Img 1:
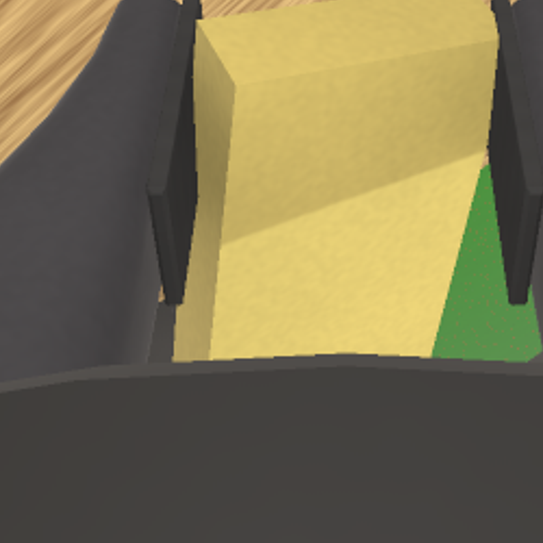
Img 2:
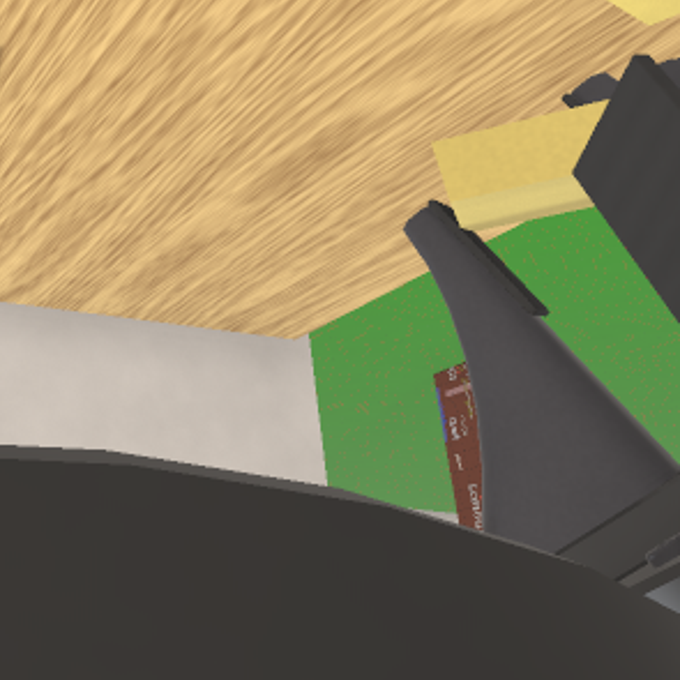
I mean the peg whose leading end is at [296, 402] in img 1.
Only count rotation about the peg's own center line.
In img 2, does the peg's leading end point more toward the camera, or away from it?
Toward

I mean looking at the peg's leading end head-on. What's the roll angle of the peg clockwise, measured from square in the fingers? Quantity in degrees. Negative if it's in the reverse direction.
25

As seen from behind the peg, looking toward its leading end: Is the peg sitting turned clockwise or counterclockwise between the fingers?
Counterclockwise
